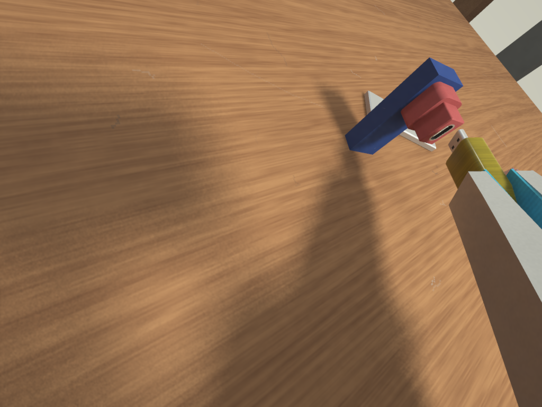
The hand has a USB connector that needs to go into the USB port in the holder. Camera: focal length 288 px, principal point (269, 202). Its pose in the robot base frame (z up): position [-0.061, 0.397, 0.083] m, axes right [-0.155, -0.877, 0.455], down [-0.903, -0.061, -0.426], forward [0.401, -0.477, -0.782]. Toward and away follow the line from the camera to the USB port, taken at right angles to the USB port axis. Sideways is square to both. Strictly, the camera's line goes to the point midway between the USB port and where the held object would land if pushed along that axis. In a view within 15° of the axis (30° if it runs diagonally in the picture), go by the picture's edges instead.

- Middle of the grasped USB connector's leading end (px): (455, 137)
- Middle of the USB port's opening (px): (441, 132)
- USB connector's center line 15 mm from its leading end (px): (472, 168)
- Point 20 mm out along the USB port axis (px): (463, 177)
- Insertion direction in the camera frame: [-0.16, -0.90, 0.40]
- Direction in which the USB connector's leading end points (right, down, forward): [-0.01, -0.82, 0.57]
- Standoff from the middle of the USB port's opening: 4.9 mm
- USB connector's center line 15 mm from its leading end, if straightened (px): (473, 172)
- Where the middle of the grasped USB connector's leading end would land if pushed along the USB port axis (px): (450, 126)
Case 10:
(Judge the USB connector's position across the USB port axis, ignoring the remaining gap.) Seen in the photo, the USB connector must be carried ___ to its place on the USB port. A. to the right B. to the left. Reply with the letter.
B
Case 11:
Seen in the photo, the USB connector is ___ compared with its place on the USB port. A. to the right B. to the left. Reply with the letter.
A
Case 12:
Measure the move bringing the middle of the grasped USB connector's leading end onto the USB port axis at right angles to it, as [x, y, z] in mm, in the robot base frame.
[0.0, -0.1, -3.6]
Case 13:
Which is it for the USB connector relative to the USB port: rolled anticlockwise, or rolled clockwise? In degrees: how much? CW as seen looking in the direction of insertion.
Anticlockwise, 27°
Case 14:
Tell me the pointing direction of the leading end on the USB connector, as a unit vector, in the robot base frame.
[0.97, -0.21, -0.10]
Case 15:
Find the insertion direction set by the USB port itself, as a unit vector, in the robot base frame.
[1.00, 0.00, 0.00]
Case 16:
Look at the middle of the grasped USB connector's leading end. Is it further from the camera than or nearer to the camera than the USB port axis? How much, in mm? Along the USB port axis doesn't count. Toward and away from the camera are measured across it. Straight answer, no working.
Nearer, 1.5 mm
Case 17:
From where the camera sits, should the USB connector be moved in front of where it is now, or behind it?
behind
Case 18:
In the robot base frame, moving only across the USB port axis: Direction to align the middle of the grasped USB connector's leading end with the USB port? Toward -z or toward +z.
-z
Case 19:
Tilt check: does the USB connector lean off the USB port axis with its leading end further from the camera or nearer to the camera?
Further
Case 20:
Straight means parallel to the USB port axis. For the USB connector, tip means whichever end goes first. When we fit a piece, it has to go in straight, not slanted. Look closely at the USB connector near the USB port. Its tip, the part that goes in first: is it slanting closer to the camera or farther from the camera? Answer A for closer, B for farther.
B
